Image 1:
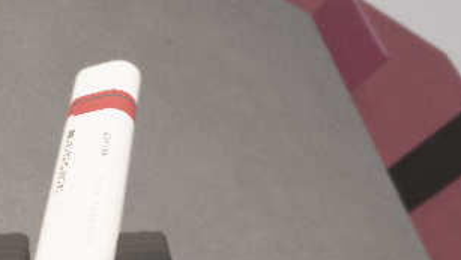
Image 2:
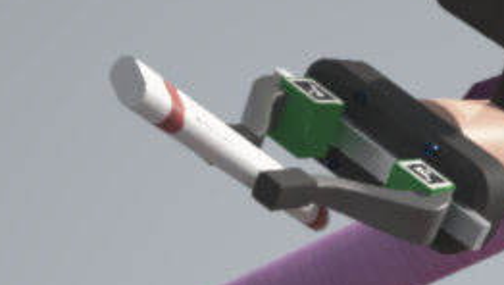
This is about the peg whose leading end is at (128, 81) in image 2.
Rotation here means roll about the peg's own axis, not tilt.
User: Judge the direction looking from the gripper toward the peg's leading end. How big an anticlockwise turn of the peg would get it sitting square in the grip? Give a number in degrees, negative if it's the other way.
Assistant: -23
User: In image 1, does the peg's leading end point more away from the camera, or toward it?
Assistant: away
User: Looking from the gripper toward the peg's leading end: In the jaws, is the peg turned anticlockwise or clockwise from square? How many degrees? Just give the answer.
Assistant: 23° anticlockwise
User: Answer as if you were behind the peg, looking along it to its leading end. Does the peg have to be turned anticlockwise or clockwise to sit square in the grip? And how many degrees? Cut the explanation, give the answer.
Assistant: 23° clockwise
